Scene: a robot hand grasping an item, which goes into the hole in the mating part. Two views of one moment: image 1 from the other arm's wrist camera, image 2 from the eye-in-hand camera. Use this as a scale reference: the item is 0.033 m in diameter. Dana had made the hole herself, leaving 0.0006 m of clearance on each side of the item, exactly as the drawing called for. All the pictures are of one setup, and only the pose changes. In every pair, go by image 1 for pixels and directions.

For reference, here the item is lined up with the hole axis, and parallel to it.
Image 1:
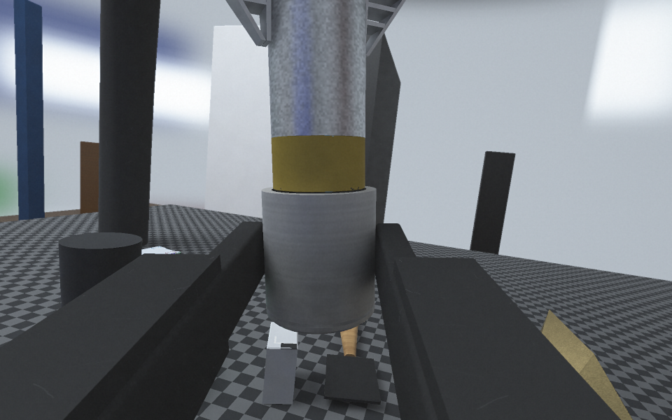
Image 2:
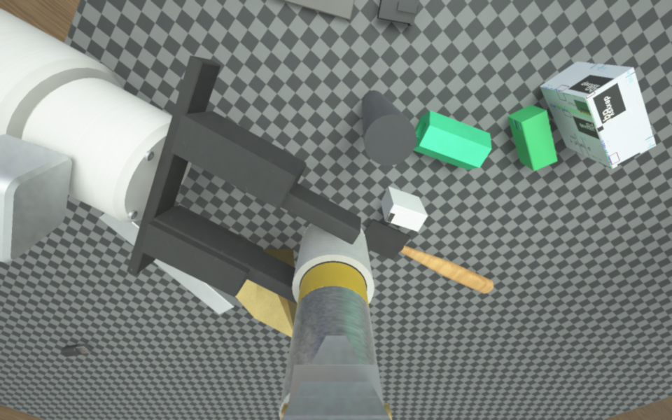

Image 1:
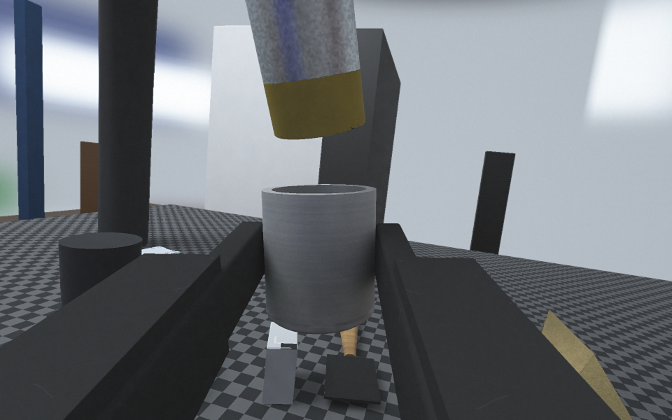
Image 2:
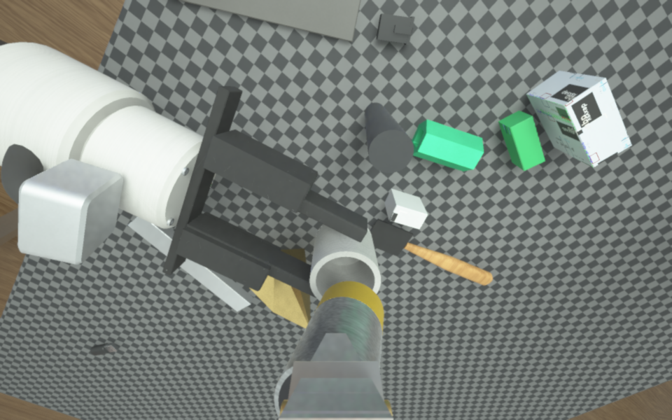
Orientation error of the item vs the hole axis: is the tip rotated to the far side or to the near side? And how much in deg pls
far side, 16°
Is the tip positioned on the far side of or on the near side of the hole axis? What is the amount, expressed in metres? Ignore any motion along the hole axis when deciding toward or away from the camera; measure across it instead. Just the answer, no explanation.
far side, 0.003 m
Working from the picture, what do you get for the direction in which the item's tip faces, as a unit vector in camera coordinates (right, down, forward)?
[0.14, 0.90, 0.42]

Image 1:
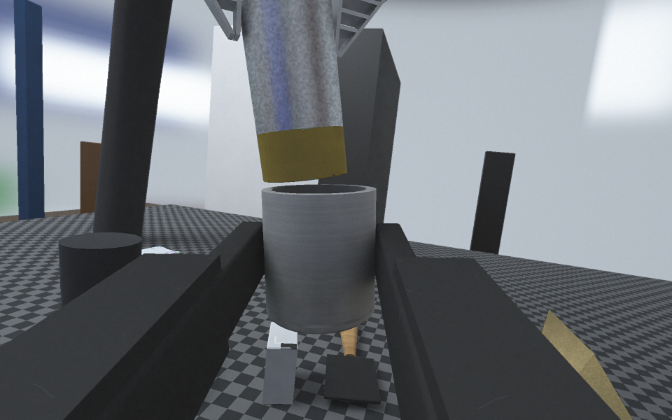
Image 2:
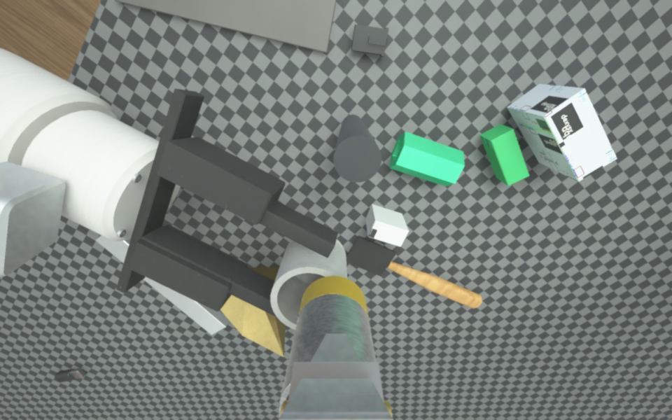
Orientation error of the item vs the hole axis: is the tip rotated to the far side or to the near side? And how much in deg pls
far side, 2°
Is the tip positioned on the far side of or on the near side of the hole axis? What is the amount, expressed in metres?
far side, 0.012 m
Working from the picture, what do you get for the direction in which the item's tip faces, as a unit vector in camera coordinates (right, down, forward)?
[0.10, 0.97, 0.20]

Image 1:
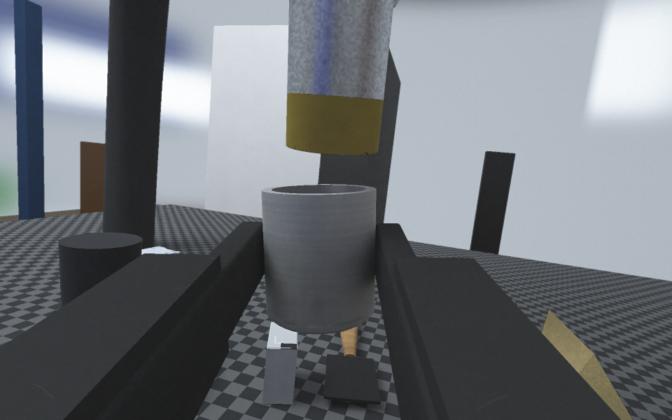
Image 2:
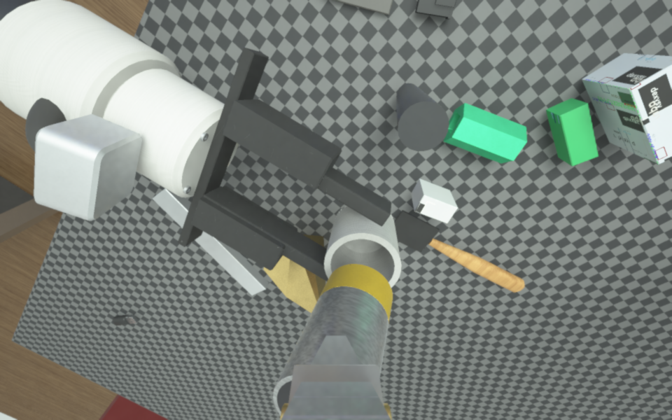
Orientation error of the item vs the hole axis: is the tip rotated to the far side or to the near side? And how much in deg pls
far side, 9°
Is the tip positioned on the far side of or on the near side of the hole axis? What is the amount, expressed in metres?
far side, 0.001 m
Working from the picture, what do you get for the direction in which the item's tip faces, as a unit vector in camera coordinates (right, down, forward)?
[-0.07, 0.95, 0.31]
